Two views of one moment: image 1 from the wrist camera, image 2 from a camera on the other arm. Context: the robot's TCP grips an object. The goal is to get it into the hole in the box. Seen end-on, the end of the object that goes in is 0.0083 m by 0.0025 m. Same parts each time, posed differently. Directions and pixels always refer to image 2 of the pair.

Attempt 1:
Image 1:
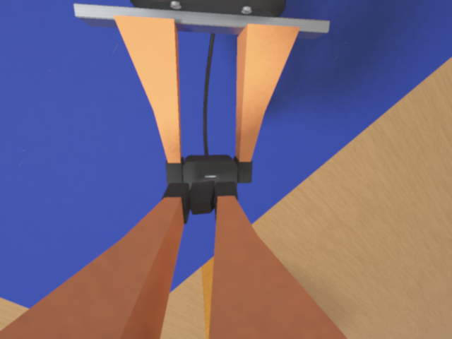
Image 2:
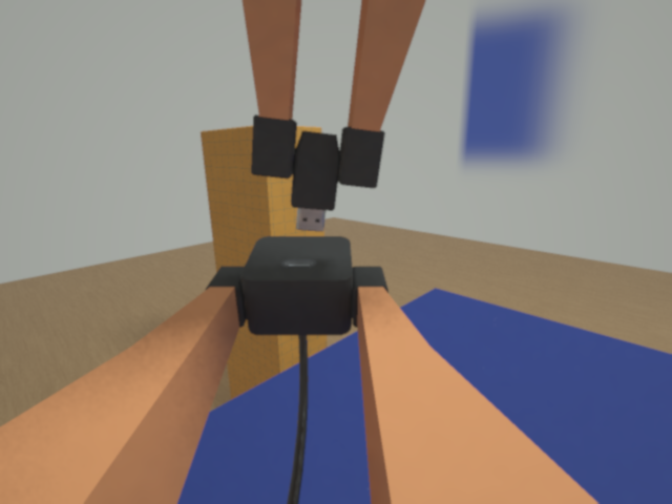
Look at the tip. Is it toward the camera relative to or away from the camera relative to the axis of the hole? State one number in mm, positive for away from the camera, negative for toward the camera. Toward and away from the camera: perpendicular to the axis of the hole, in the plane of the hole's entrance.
-1
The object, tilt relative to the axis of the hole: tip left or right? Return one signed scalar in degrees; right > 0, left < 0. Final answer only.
-8
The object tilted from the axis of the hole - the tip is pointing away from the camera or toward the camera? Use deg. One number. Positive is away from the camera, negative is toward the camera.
-8
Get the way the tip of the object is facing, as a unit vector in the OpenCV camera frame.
[-0.12, 0.95, 0.30]

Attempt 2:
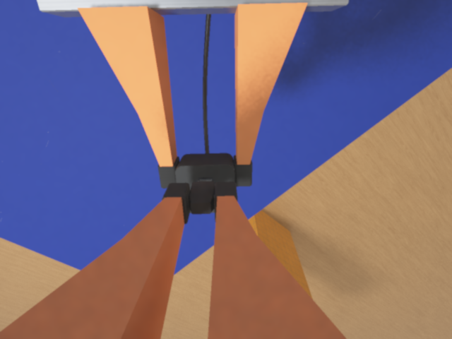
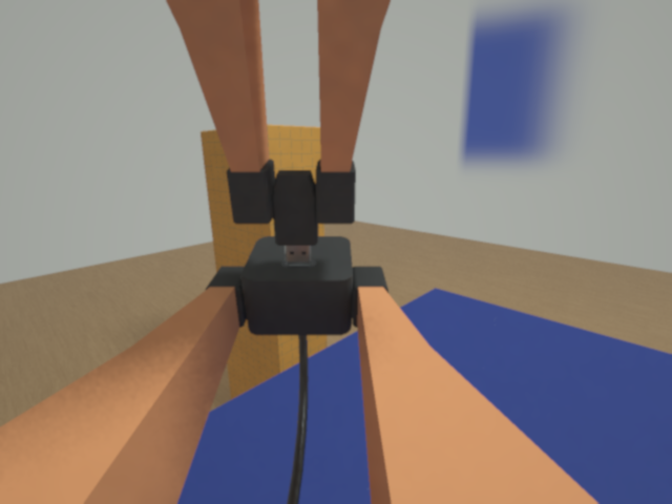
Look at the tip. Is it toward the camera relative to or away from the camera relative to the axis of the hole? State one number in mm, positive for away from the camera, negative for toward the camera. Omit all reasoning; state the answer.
0
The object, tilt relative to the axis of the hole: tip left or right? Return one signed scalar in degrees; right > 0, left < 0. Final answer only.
0
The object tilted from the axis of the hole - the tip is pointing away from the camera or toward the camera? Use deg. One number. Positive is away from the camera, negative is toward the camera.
0
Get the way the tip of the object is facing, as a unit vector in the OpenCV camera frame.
[0.00, 0.90, 0.44]
